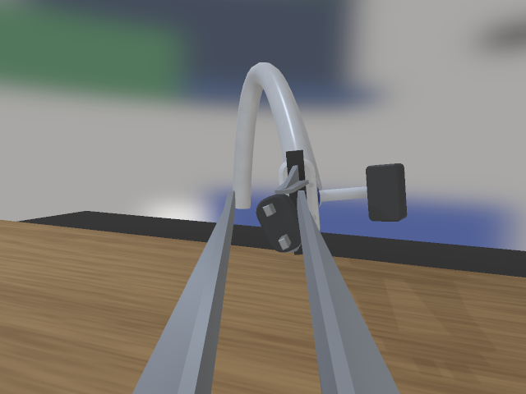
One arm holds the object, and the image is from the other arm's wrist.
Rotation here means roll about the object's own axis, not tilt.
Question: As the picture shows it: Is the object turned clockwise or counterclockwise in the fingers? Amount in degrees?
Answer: counterclockwise, 21.0°

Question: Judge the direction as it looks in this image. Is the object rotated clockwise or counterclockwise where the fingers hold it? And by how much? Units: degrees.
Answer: counterclockwise, 21.0°

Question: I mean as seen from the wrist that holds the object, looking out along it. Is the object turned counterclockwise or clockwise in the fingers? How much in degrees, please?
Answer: clockwise, 21.0°
